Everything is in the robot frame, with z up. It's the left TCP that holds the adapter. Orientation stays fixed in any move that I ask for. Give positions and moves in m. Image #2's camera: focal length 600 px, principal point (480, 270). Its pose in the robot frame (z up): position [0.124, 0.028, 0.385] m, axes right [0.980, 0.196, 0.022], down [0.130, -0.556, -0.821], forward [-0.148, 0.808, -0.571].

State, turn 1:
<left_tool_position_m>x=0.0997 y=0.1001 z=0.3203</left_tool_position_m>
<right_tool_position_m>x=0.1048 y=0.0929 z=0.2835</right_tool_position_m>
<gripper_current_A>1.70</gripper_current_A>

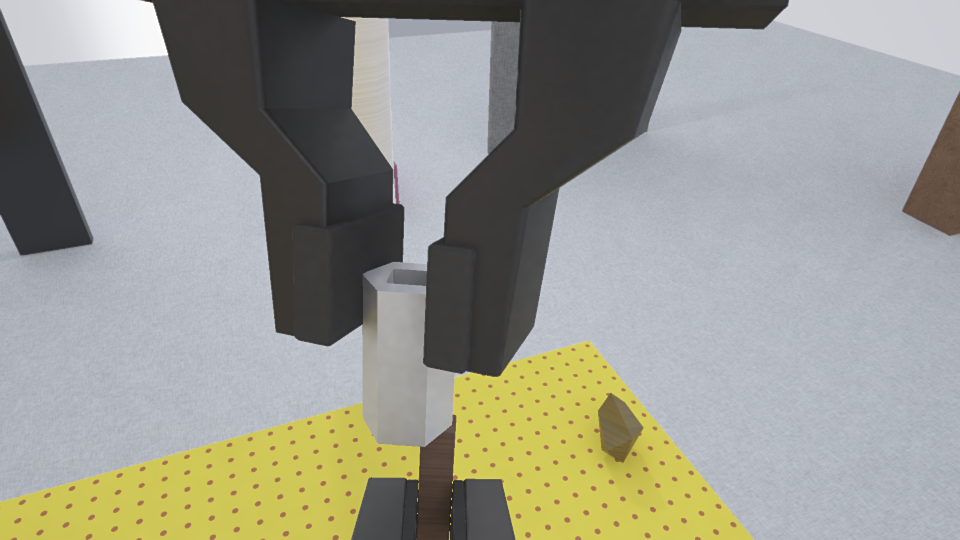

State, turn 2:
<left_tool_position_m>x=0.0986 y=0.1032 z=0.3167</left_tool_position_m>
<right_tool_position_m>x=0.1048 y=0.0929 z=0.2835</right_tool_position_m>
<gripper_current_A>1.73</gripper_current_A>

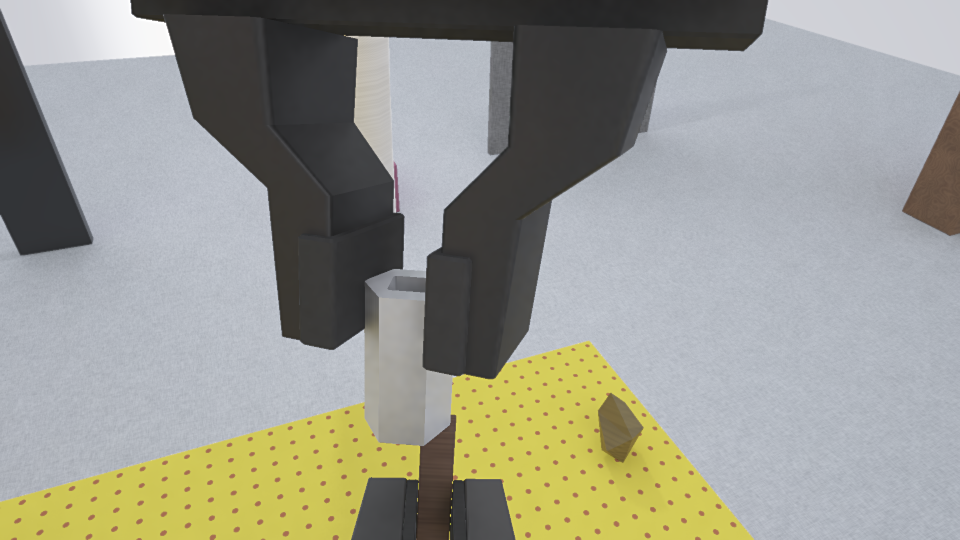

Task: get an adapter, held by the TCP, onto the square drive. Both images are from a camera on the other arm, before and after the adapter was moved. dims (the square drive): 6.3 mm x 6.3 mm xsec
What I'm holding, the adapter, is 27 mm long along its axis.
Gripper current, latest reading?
1.73 A

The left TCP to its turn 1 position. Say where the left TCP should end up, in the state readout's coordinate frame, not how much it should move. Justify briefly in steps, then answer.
Now at x=0.0986 y=0.1032 z=0.3167
Move by x=0.0011 y=-0.0031 z=0.0036
x: 0.0986 + 0.0011 = 0.0997
y: 0.1032 - 0.0031 = 0.1001
z: 0.3167 + 0.0036 = 0.3203
So: x=0.0997 y=0.1001 z=0.3203
